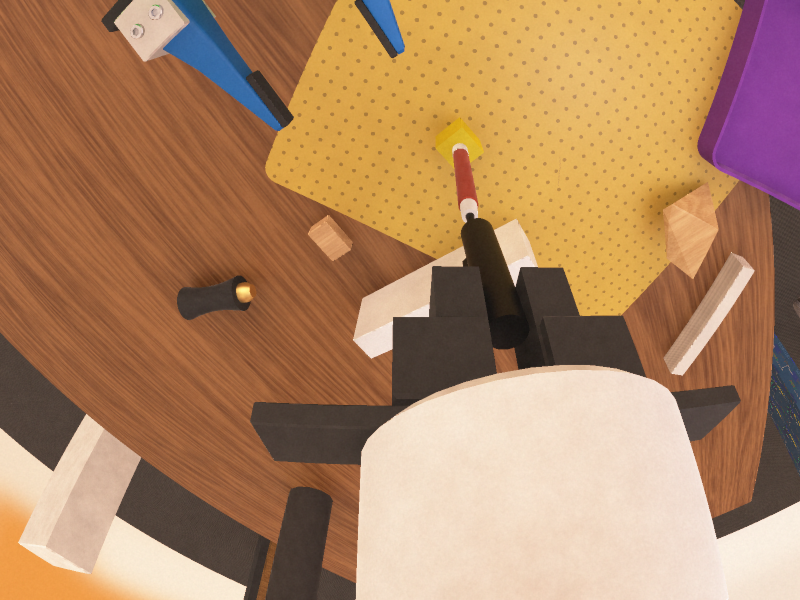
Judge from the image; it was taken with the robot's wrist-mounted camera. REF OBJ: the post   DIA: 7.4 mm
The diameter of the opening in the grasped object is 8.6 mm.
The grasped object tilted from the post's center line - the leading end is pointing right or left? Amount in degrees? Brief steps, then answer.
Leading end at (477, 232)
50 mm back along its center line: (502, 315)
If it were straight, that would be at (489, 317)
The difference has a component of 12.8 px right
At about 3.48 px/mm, that's 12.8 / 3.48 = 3.7 mm
Its tail end leans asin(3.7 / 50) = 4° that way, so its leading end points left
Answer: 4° left
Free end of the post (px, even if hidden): (471, 223)
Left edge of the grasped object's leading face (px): (460, 235)
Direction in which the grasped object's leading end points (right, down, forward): [0.00, -0.59, 0.80]
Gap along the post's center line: 7.4 mm
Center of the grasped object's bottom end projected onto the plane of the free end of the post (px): (475, 223)
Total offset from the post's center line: 1.8 mm
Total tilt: 4°
